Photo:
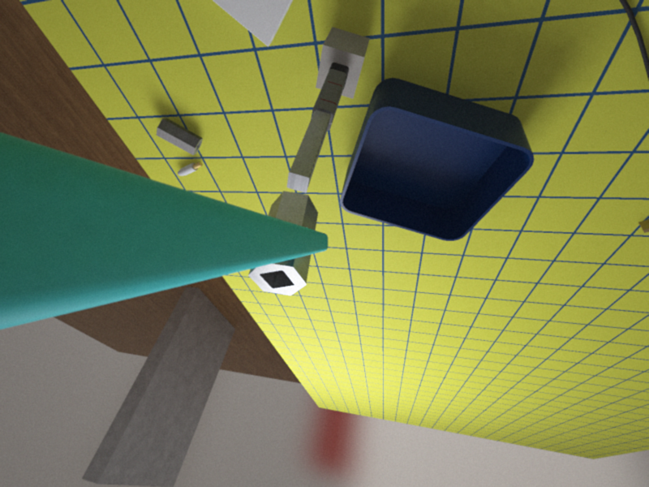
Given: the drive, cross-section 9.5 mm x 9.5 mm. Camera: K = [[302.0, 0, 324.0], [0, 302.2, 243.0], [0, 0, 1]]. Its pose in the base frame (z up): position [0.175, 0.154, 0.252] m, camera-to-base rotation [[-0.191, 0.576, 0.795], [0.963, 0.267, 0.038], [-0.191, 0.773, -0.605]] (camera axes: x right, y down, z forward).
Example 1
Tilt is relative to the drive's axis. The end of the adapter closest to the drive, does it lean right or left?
It leans left.
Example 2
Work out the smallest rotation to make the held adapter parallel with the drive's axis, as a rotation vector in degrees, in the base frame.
[4, 4, 0]
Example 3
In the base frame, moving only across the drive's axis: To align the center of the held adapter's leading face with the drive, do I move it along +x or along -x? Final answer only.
-x
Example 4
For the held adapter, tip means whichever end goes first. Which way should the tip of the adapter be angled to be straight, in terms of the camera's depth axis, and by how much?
Toward the camera, 5°
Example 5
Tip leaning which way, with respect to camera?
Away from the camera.
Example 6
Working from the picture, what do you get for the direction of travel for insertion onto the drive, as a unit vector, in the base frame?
[0.00, 0.00, -1.00]
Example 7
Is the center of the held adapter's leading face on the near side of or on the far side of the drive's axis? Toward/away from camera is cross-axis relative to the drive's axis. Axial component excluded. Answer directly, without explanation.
far side
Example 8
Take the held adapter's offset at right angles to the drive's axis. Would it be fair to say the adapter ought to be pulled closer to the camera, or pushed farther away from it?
pulled
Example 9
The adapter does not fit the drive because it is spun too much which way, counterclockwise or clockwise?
counterclockwise
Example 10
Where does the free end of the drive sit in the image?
(297, 182)
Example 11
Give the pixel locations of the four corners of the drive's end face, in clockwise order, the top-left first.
(288, 172), (309, 177), (306, 193), (286, 187)
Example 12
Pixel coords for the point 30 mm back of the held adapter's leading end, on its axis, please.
(281, 261)
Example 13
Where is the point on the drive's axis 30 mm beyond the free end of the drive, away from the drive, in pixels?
(279, 232)
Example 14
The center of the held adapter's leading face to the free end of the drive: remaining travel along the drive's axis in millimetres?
12.1 mm
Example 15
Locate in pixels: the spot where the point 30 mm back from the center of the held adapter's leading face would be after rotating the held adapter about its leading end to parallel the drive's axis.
(275, 263)
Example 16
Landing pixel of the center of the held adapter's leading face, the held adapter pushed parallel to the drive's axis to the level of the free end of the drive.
(301, 190)
